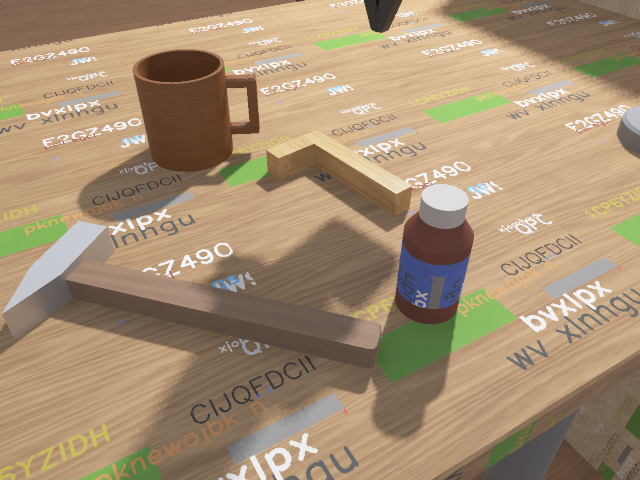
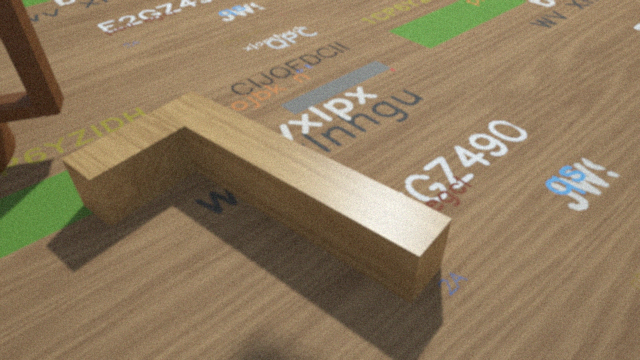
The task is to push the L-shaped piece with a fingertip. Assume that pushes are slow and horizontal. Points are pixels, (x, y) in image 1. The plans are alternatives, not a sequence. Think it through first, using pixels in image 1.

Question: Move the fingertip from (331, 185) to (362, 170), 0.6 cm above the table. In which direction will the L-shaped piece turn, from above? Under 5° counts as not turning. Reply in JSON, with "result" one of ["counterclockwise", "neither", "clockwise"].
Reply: Center of mass: (337, 167)
Looking along the push, its line passes 1.3 cm right of the center of mass.
Pushing on the right turns it counterclockwise.
Answer: {"result": "counterclockwise"}

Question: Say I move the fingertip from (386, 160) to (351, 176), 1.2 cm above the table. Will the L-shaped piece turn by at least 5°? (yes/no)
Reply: Center of mass: (337, 167)
Looking along the push, its line passes 2.0 cm left of the center of mass.
Pushing on the left turns it clockwise.
Answer: yes

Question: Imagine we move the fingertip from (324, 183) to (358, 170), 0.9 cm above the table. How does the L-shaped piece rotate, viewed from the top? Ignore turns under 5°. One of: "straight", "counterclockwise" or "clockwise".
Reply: Center of mass: (337, 167)
Looking along the push, its line passes 1.2 cm right of the center of mass.
Pushing on the right turns it counterclockwise.
Answer: counterclockwise

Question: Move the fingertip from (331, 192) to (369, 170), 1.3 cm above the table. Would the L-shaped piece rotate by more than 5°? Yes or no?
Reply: Center of mass: (337, 167)
Looking along the push, its line passes 2.6 cm right of the center of mass.
Pushing on the right turns it counterclockwise.
Answer: Yes

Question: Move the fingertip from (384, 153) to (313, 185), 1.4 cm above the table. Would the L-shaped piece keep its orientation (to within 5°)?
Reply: Center of mass: (337, 167)
Looking along the push, its line passes 1.3 cm left of the center of mass.
Pushing on the left turns it clockwise.
Answer: No

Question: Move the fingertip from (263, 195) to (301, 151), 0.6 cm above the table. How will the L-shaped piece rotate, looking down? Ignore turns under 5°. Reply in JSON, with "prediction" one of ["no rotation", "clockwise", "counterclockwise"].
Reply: Center of mass: (337, 167)
Looking along the push, its line passes 4.5 cm left of the center of mass.
Pushing on the left turns it clockwise.
Answer: {"prediction": "clockwise"}
